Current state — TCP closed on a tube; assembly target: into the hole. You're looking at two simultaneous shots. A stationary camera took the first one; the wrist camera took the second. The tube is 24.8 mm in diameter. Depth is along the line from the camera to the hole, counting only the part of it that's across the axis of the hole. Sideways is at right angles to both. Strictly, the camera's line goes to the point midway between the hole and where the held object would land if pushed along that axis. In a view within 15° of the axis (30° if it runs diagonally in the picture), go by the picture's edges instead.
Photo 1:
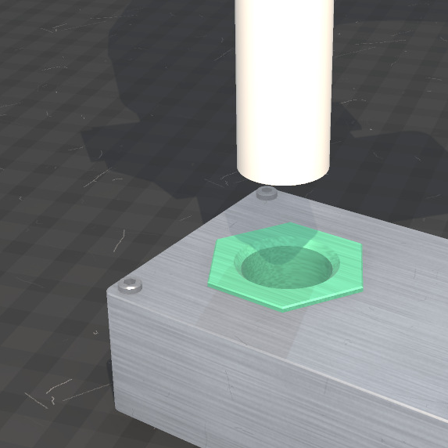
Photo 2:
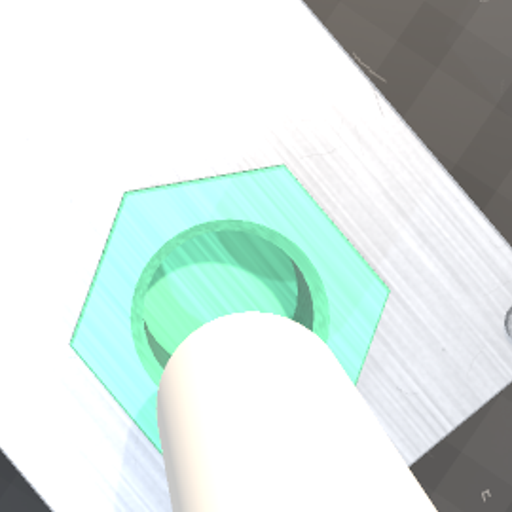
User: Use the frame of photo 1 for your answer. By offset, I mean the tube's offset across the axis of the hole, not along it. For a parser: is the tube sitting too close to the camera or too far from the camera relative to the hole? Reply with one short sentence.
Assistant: It is too far from the camera.
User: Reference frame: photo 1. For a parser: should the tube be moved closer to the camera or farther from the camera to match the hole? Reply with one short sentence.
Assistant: It should be moved closer to the camera.
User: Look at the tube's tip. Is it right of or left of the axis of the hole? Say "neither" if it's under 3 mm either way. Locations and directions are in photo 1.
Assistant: neither
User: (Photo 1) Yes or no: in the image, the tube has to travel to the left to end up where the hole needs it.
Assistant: No
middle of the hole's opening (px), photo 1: (286, 261)
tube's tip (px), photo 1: (283, 165)
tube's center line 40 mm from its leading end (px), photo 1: (284, 21)
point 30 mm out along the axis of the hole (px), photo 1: (287, 162)
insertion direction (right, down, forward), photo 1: [0.02, 0.88, 0.47]
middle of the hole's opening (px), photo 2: (229, 318)
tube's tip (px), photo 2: (253, 409)
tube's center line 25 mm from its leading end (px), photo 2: (283, 483)
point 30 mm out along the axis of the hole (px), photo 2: (256, 380)
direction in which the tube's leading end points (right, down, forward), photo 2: [0.03, 0.00, 1.00]
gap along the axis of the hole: 27 mm
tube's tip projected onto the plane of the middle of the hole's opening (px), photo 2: (229, 348)
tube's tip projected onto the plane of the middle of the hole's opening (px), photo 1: (282, 254)
